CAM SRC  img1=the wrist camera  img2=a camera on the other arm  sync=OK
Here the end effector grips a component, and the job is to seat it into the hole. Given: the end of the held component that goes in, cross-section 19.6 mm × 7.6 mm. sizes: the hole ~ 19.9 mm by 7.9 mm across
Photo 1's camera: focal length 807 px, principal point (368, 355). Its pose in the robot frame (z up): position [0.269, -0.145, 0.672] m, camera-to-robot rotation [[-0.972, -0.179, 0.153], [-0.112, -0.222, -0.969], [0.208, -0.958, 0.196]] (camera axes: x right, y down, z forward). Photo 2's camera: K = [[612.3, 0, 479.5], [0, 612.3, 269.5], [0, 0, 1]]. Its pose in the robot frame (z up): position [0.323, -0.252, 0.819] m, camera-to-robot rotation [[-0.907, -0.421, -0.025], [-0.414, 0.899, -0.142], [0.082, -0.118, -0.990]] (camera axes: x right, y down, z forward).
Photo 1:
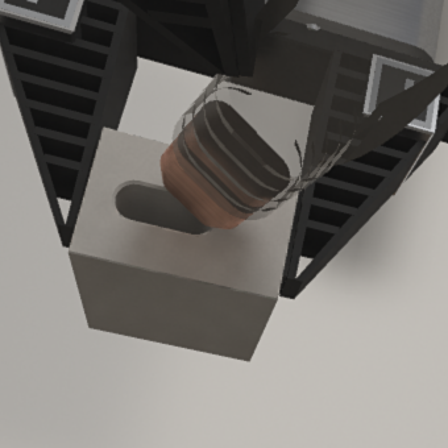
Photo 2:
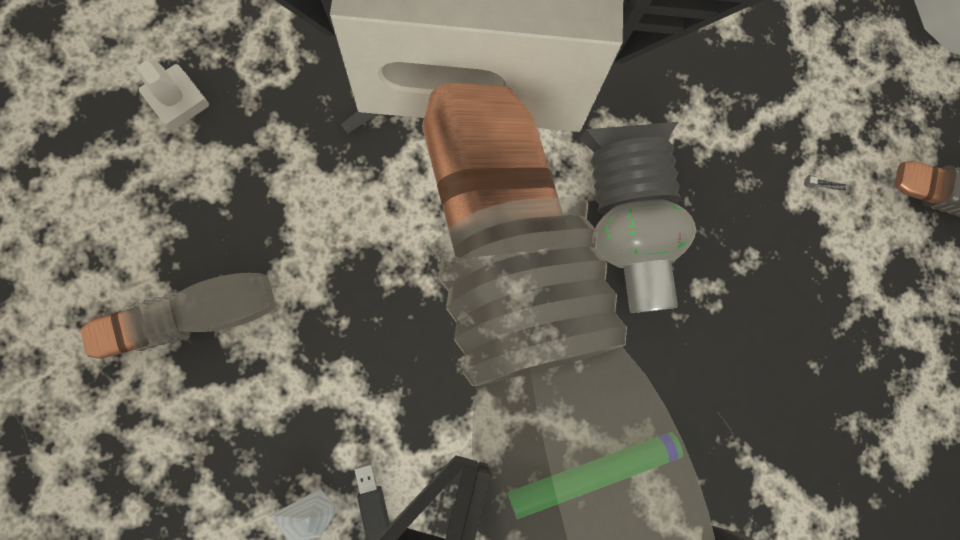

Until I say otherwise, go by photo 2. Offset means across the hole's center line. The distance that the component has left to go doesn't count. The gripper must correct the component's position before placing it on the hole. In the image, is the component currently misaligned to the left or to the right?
To the right
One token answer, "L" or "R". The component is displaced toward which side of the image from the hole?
R
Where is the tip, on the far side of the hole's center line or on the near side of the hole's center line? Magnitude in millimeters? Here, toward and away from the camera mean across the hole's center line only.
2.4 mm to the near side
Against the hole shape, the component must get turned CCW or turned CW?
CCW
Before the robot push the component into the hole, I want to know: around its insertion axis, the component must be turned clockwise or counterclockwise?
Counterclockwise
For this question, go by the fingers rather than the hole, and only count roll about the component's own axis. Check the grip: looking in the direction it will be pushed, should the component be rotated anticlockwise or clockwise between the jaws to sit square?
It should be rotated anticlockwise between the jaws.
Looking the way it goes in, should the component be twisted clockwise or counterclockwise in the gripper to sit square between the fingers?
It should be twisted counterclockwise in the gripper.
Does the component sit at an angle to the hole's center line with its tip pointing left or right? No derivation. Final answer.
left
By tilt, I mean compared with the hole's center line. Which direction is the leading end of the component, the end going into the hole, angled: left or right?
left
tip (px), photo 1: (193, 197)
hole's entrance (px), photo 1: (165, 208)
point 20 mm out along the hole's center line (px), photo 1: (166, 161)
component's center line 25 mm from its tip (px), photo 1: (244, 148)
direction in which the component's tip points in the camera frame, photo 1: [-0.54, 0.18, 0.82]
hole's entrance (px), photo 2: (442, 81)
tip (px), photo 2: (471, 94)
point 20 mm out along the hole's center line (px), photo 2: (431, 196)
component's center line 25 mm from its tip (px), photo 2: (513, 241)
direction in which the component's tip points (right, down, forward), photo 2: [-0.25, -0.94, 0.22]
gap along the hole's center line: 3.2 mm
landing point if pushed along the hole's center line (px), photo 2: (473, 76)
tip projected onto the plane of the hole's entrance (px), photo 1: (192, 204)
